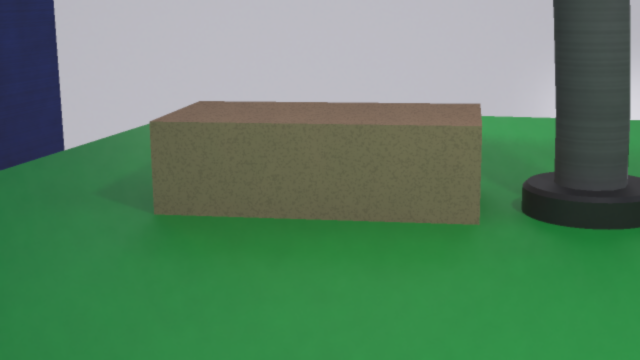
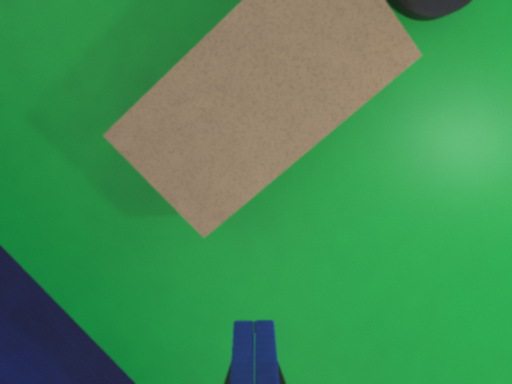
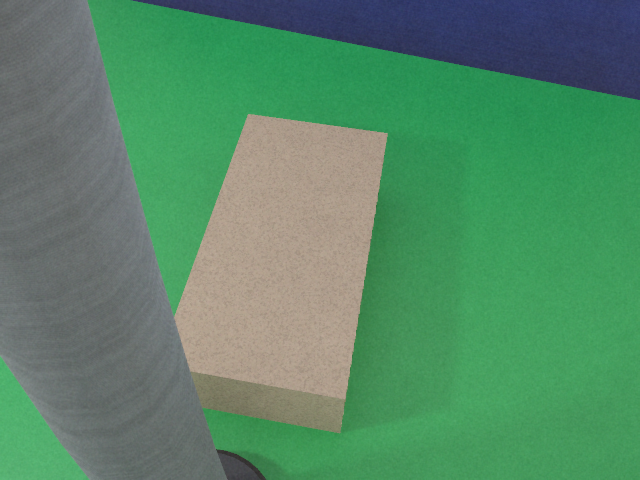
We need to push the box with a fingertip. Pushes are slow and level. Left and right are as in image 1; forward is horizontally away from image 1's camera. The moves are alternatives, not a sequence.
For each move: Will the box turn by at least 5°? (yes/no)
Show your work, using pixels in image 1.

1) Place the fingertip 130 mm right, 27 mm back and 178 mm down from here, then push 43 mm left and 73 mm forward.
Center of mass: [324, 156]
Path: [412, 176] to [340, 155]
Looking along the push, its line passes 4 mm right of the center of mass.
The fingertip meets that side 40° from head-on, so it slides along it, and the force ends up right of the center of mass.
That turns it counterclockwise.
Answer: yes

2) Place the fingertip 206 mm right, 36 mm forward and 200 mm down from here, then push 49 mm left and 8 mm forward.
Center of mass: [324, 156]
Path: [511, 187] to [439, 185]
Looking along the push, its line passes 2 mm right of the center of mass.
That leaves almost no lever to turn it.
Answer: no

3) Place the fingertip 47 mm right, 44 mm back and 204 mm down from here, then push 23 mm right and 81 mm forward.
Center of mass: [324, 156]
Path: [279, 224] to [317, 194]
The line of the push goes through the center of mass.
That leaves almost no lever to turn it.
Answer: no
